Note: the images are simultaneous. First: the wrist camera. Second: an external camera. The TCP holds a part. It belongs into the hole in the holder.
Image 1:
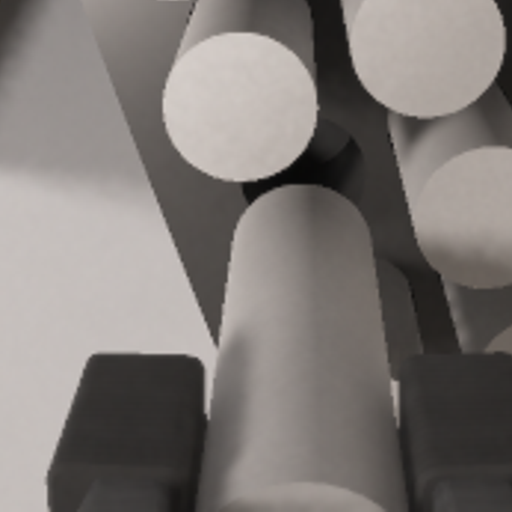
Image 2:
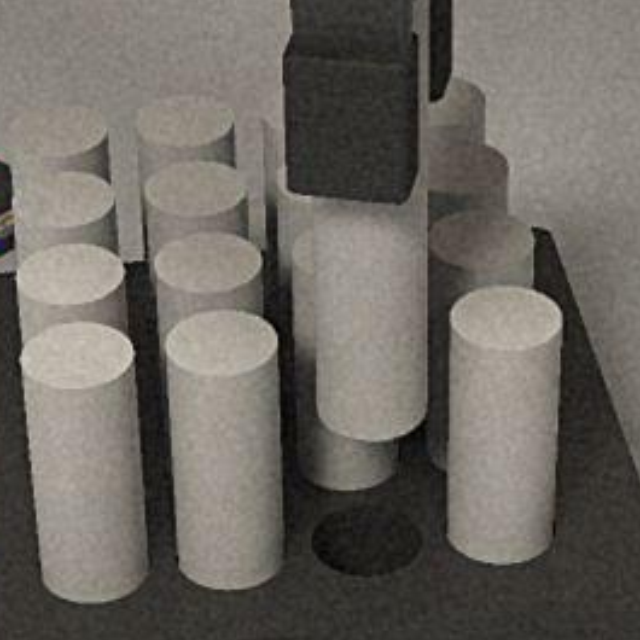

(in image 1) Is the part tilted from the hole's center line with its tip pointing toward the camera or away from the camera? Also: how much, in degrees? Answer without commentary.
0°
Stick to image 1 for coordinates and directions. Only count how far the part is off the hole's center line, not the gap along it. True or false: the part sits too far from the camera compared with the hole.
True
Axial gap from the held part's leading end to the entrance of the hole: 24.8 mm
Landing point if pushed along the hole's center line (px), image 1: (301, 183)
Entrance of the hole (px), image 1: (303, 175)
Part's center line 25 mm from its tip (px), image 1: (302, 330)
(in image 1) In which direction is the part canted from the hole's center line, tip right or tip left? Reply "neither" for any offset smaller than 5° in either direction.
neither
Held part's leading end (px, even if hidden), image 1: (302, 246)
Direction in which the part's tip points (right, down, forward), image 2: [0.03, 0.82, 0.57]
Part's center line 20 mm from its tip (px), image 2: (370, 300)
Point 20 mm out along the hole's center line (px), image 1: (304, 224)
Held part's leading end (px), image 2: (371, 411)
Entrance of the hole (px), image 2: (366, 540)
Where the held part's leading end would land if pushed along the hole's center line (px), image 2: (372, 542)
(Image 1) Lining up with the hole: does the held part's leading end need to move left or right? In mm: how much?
Right, 0.3 mm
